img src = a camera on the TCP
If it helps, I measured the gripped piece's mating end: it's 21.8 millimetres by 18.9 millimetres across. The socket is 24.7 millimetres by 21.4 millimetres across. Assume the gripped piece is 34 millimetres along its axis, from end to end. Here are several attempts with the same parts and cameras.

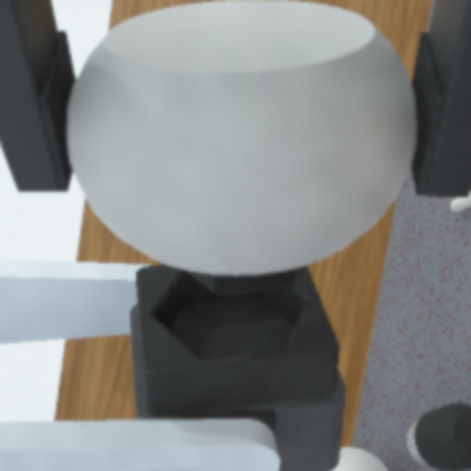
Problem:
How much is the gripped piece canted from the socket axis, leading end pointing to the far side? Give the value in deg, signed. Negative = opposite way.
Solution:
-2.6

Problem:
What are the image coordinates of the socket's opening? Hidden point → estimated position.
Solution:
[231, 305]

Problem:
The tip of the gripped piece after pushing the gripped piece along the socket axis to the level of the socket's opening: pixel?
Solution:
[245, 320]

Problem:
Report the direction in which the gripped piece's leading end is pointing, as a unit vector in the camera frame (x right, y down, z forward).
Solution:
[0.03, 0.90, 0.42]

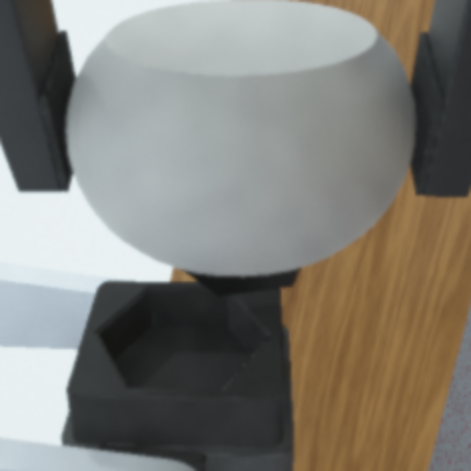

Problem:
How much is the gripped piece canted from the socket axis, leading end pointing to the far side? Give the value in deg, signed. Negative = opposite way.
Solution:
0.0

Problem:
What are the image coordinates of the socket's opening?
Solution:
[182, 332]

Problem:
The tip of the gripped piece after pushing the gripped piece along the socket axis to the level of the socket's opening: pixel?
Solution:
[242, 305]

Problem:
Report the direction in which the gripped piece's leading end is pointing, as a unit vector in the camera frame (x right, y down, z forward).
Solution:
[0.01, 0.90, 0.44]

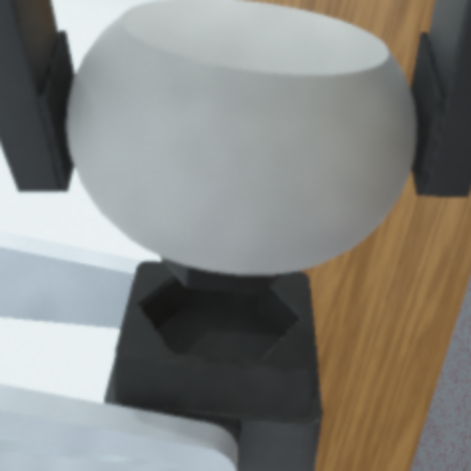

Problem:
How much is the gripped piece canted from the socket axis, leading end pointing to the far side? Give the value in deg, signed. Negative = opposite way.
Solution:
0.5

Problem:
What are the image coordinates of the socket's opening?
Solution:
[220, 309]

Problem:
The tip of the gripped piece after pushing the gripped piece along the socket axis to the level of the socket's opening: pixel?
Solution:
[219, 317]

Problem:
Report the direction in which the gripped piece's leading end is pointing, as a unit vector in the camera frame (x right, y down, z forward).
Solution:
[-0.13, 0.90, 0.41]

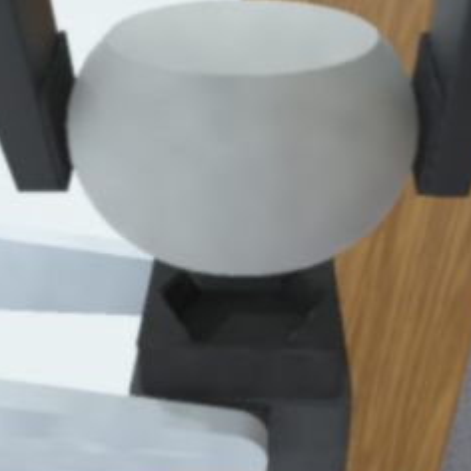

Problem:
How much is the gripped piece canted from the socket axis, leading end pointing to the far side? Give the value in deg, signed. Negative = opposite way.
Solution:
0.0

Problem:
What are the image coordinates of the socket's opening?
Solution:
[242, 293]

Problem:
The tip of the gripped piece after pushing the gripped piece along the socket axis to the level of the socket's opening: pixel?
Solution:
[242, 293]

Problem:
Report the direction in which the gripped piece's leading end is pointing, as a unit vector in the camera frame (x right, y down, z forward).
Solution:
[0.01, 0.90, 0.44]

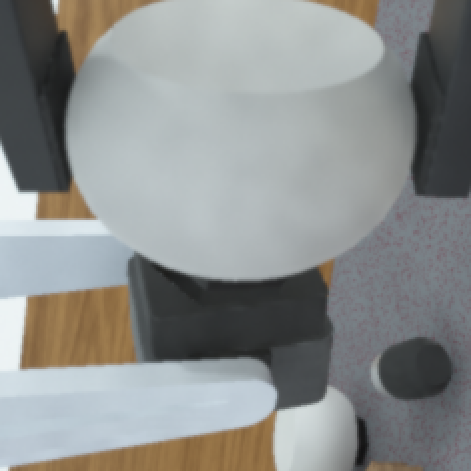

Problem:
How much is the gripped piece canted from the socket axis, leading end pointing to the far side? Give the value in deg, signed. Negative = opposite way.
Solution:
-0.5

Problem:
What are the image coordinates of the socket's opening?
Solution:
[226, 255]

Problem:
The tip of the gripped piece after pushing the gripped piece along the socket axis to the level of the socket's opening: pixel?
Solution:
[232, 305]

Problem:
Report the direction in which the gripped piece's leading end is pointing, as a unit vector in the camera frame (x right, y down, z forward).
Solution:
[-0.05, 0.86, 0.51]

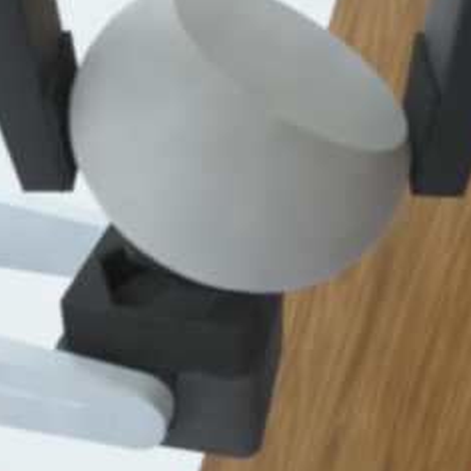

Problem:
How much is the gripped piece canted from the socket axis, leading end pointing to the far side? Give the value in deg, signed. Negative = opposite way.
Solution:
13.0

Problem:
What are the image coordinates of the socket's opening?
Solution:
[174, 265]

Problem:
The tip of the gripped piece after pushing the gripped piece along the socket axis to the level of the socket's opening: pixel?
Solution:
[173, 279]

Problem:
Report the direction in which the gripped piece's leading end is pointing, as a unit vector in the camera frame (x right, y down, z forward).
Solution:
[-0.50, 0.70, 0.51]

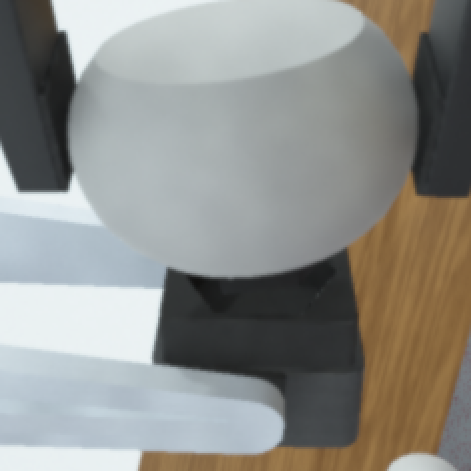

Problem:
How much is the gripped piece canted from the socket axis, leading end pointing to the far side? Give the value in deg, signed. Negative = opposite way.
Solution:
-0.4

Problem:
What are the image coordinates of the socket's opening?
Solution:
[258, 267]

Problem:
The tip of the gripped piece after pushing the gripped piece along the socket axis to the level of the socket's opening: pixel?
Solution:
[260, 288]

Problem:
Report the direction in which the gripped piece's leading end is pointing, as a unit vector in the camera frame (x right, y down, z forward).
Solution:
[0.14, 0.88, 0.45]

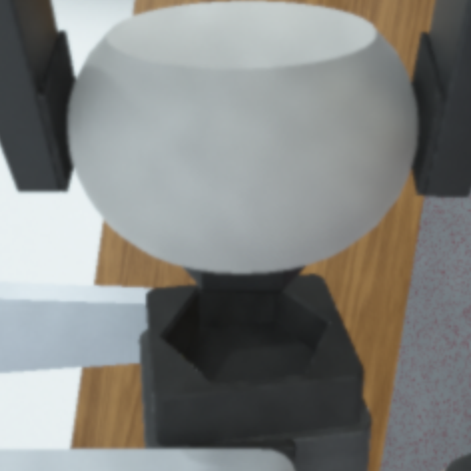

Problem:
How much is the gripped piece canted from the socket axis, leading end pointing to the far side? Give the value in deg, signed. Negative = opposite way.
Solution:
0.0

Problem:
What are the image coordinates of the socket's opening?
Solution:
[247, 327]

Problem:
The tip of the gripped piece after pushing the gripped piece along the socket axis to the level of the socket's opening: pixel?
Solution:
[244, 313]

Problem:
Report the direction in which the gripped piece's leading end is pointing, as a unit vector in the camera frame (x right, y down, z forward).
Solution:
[0.02, 0.91, 0.41]
